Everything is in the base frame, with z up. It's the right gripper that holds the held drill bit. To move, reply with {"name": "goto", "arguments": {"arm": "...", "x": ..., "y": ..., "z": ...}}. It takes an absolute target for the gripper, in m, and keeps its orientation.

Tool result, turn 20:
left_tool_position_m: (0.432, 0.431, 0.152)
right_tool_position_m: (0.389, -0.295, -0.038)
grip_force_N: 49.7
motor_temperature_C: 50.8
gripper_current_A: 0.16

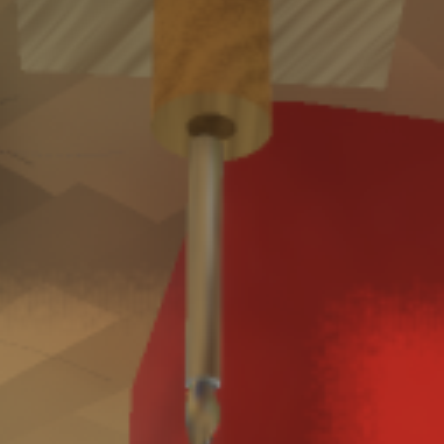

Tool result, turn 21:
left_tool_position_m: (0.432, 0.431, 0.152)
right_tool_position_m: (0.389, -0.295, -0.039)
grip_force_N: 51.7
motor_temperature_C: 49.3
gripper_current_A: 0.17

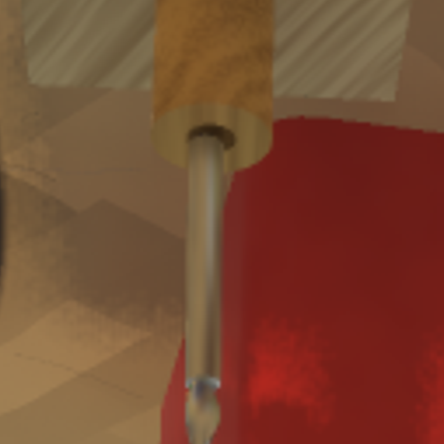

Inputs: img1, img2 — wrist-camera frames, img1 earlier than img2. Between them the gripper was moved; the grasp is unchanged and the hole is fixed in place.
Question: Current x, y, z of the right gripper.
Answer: (0.389, -0.295, -0.039)
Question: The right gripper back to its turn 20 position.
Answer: {"name": "goto", "arguments": {"arm": "right", "x": 0.389, "y": -0.295, "z": -0.038}}
